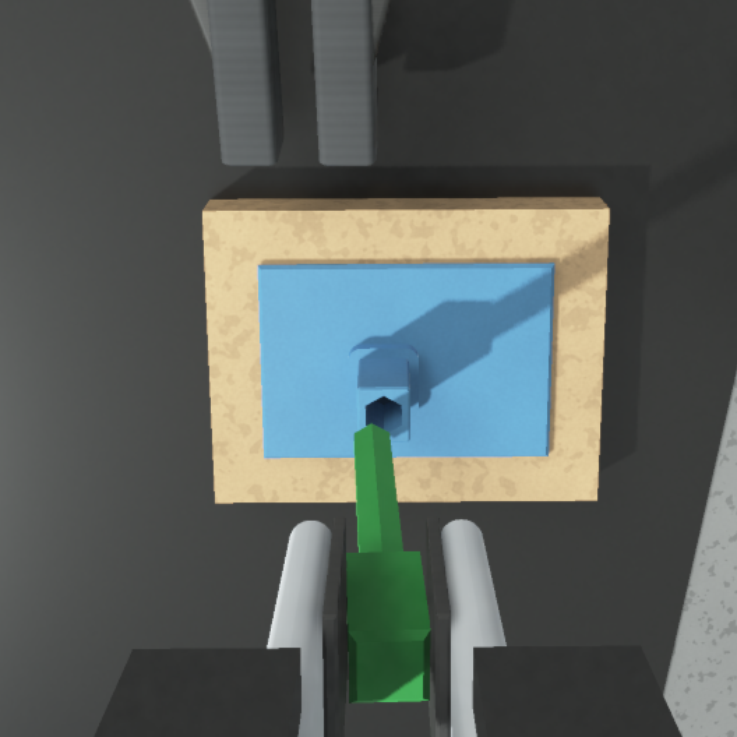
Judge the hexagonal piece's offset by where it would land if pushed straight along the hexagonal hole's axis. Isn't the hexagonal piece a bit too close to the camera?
No
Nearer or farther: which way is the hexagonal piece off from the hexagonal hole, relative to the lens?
Farther
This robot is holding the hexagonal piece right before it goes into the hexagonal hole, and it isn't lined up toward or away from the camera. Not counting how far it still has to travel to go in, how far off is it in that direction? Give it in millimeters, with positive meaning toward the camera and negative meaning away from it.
-3.3 mm
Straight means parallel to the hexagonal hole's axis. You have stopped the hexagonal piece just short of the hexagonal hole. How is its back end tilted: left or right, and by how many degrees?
Right, 2.3°
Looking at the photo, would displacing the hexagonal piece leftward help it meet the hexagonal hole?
No
